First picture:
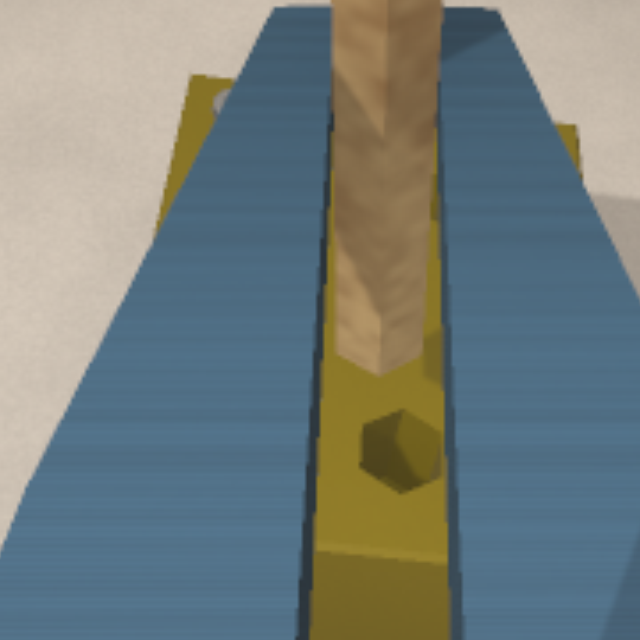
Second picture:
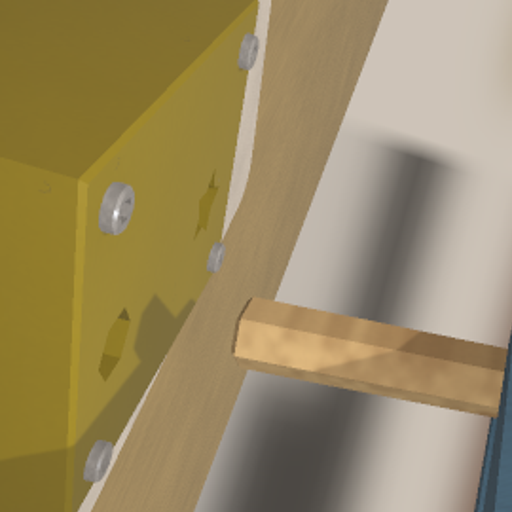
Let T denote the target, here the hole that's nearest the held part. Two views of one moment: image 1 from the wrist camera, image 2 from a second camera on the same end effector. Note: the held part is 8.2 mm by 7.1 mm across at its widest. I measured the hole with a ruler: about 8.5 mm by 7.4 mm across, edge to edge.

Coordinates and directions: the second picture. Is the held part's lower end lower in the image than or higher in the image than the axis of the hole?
higher
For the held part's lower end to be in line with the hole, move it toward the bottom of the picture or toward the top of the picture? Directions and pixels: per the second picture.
down
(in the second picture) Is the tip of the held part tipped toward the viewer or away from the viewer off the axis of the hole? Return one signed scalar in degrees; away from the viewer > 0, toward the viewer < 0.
7.7
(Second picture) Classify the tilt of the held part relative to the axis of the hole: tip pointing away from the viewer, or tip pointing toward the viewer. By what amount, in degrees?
away, 7.7°
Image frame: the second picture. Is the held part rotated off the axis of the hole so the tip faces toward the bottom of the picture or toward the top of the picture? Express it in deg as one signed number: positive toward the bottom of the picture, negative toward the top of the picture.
3.2
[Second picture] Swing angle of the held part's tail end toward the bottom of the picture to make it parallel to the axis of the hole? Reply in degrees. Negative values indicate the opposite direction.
3.2
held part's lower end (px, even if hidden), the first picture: [379, 337]
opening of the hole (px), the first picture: [402, 450]
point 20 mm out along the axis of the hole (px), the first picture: [441, 309]
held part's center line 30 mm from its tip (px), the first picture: [385, 93]
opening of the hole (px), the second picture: [115, 344]
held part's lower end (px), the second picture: [241, 331]
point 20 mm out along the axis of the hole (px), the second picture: [303, 391]
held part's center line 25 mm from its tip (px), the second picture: [464, 376]
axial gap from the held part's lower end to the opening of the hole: 12.0 mm
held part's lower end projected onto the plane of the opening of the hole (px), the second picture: [127, 301]
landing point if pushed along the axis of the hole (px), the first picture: [360, 418]
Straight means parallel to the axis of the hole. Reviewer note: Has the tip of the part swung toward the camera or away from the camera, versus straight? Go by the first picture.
The tip has swung 5.0° away from the camera.
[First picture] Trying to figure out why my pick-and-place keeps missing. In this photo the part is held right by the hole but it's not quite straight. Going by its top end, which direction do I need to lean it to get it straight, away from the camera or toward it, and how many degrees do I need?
Away from the camera, 5.0°
